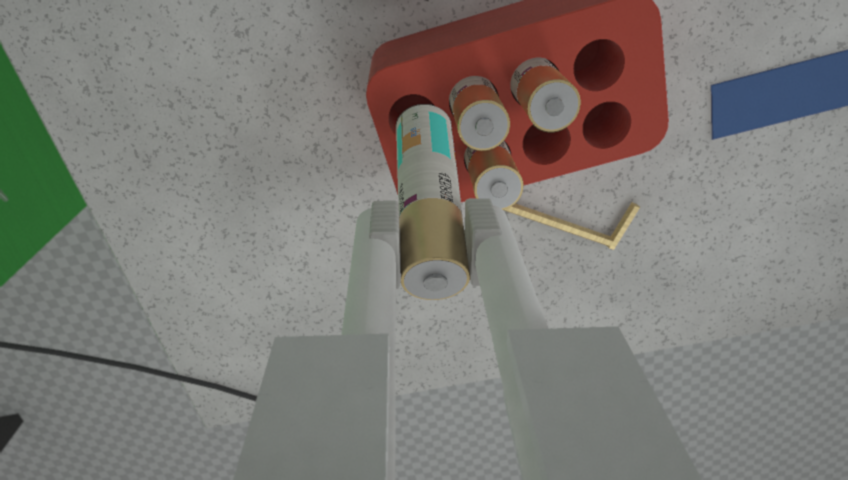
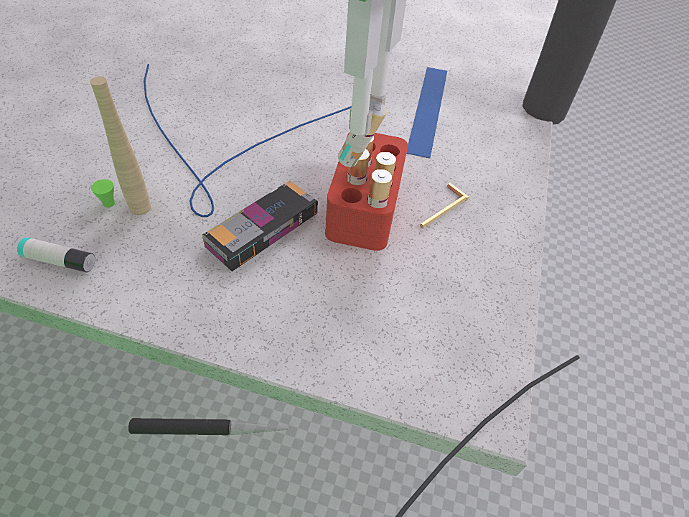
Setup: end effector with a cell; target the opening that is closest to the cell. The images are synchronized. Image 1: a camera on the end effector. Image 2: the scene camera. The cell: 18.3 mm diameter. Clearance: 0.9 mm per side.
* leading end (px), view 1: [423, 127]
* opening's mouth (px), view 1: [413, 118]
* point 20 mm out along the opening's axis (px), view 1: [414, 135]
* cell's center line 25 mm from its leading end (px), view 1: [427, 177]
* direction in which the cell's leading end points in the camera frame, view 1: [-0.05, -0.75, 0.66]
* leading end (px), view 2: [347, 159]
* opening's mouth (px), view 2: [351, 195]
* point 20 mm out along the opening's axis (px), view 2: [353, 179]
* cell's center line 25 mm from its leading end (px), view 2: [357, 140]
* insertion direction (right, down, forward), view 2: [-0.07, 0.63, 0.78]
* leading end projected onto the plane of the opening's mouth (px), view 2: [344, 190]
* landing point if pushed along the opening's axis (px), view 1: [419, 96]

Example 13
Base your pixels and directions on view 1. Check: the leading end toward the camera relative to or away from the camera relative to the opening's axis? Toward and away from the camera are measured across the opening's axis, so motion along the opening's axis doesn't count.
toward

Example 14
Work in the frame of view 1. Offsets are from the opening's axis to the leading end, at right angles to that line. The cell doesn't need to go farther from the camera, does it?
Yes, it does.

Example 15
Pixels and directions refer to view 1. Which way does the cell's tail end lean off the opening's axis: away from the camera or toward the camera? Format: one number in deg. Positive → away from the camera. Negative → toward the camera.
+19

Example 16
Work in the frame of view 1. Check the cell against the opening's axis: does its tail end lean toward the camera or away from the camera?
away
